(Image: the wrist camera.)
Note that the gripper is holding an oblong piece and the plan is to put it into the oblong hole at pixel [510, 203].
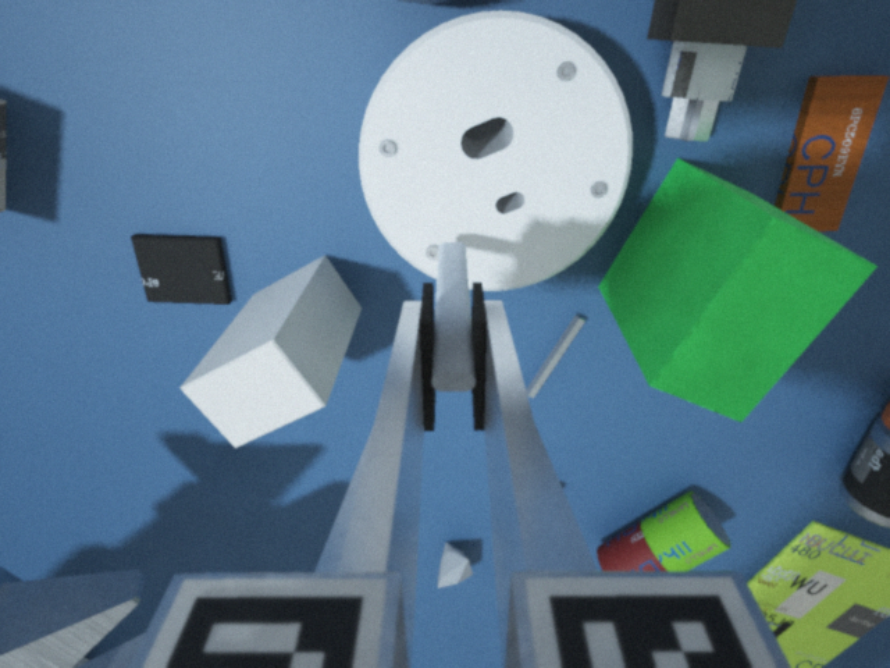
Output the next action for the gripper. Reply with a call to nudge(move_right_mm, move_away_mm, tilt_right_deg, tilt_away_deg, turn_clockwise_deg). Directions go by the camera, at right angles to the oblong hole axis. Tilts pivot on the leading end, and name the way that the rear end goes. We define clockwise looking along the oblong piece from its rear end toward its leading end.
nudge(16.4, -8.1, -1, -1, -21)

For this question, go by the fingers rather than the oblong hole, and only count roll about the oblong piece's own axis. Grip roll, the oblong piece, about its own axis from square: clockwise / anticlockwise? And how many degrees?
0.0 degrees

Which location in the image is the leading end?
(452, 249)

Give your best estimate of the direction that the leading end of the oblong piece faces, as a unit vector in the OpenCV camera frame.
[0.01, -0.49, 0.87]

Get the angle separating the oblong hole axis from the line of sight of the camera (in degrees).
16.3

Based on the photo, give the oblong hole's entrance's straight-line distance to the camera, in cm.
15.6 cm

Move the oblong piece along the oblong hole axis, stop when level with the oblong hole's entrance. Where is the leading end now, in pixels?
(453, 237)
